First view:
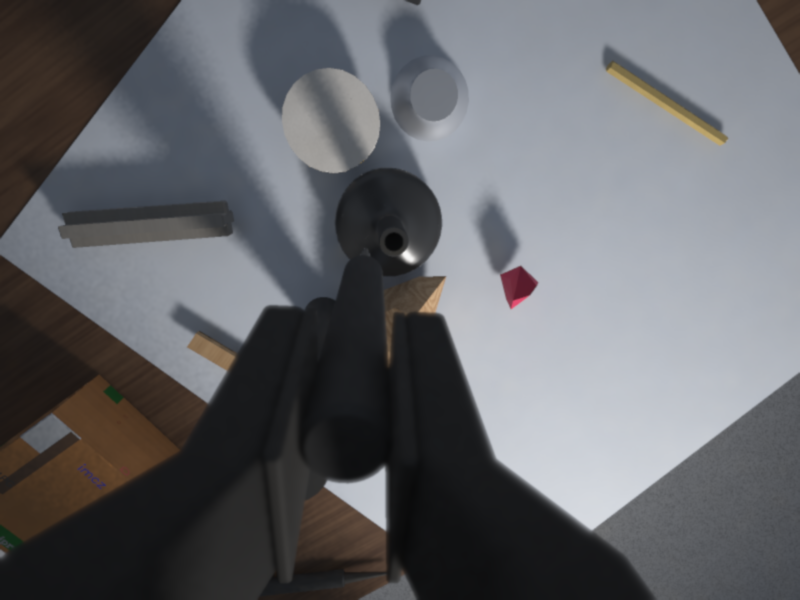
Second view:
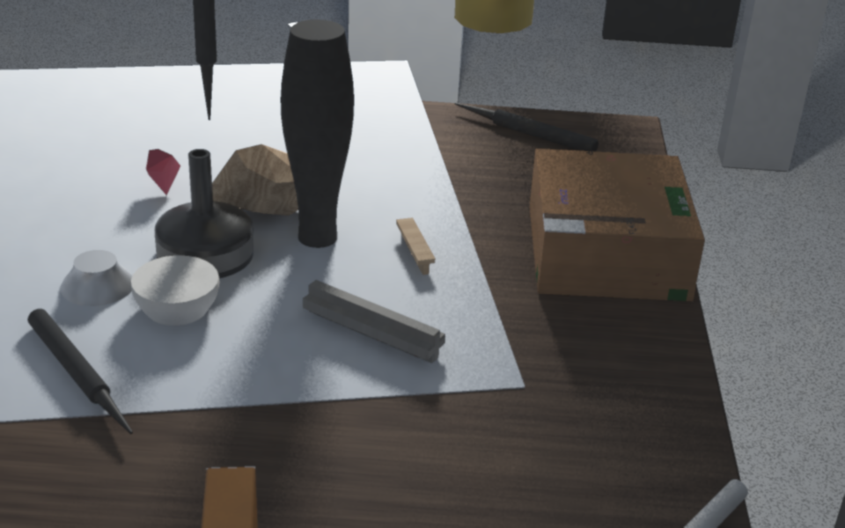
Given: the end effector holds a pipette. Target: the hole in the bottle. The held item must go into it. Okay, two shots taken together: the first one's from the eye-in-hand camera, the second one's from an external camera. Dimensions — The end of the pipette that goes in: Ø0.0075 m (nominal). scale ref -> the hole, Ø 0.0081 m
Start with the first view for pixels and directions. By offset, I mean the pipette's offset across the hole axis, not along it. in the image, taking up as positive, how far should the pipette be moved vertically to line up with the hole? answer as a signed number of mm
-2.1 mm
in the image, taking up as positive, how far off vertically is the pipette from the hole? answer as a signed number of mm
+2.1 mm
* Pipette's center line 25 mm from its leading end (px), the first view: (363, 266)
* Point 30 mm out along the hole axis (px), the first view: (398, 257)
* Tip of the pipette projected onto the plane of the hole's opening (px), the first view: (366, 237)
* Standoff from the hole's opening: 25.2 mm
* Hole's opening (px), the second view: (199, 153)
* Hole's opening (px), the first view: (393, 241)
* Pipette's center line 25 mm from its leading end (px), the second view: (207, 77)
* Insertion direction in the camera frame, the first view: [-0.07, -0.31, 0.95]
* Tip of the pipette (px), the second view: (209, 119)
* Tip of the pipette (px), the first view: (365, 249)
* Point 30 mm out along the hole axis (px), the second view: (196, 104)
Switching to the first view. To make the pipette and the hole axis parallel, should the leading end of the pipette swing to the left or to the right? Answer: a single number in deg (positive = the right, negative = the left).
-1
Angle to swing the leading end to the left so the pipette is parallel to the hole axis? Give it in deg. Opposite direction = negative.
+1
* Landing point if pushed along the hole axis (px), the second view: (211, 161)
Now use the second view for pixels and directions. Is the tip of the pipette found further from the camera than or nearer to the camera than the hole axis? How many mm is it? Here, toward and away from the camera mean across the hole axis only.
9.8 mm nearer
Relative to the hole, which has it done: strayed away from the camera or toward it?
toward
